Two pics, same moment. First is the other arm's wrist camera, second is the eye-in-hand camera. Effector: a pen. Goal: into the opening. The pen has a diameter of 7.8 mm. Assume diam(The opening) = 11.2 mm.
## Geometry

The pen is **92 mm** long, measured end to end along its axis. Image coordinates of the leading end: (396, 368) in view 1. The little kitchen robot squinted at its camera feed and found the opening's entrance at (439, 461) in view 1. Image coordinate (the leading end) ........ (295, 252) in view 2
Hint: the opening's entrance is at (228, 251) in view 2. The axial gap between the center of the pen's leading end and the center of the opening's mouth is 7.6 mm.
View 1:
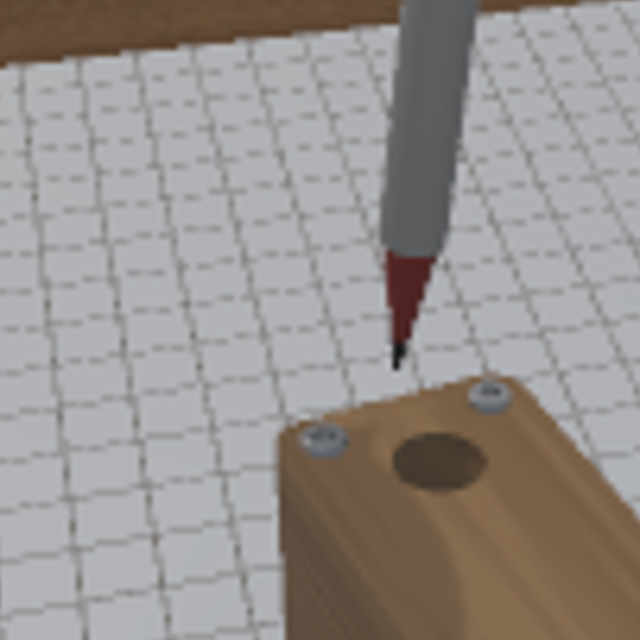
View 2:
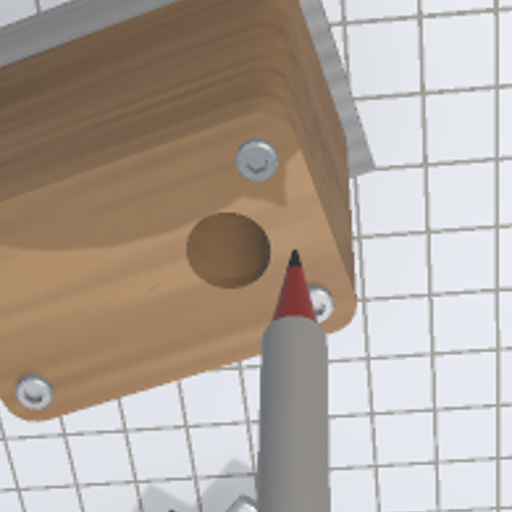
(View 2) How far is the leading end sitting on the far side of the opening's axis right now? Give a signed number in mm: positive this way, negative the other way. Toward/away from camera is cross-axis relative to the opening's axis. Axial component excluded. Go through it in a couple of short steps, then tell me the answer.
View 2: leading end at (295, 252), opening at (228, 251)
View 1: leading end at (396, 368), opening at (439, 461)
Let g be the gap along the axis, d the offset away from view 2's camera, and s the offset to the right in view 2
s ≈ 8.6 mm
In view 2 it looks -0.6 mm out along the axis: 0.49 g + 0.87 d - 0.04 s = -0.6
In view 1 it looks 11.0 mm out along the axis: 0.78 g + 0.05 d + 0.63 s = 11.0
Solving: g = 7.4 mm, d = -4.5 mm
=> -4.5
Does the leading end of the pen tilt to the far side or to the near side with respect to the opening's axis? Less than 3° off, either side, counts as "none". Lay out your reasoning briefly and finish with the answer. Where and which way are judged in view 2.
Leading end at (295, 252)
30 mm back along its center line: (294, 410)
If it were straight, that would be at (295, 390)
The difference has a component of 20.0 px to the far side
At about 7.43 px/mm, that's 20.0 / 7.43 = 2.7 mm
Its tail end leans asin(2.7 / 30) = 5° that way, so its leading end points to the near side
=> near side
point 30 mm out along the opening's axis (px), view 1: (444, 246)
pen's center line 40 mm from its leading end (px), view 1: (433, 60)
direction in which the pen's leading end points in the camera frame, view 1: [-0.20, 0.73, 0.65]
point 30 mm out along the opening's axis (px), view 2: (219, 382)
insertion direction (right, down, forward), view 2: [-0.01, -0.70, 0.72]
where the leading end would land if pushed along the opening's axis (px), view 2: (294, 222)
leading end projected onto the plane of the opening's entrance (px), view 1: (396, 418)
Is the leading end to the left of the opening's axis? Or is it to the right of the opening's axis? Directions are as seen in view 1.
left
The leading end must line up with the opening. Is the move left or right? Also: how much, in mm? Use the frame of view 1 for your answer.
right, 5.1 mm
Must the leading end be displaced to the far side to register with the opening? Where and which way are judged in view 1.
no
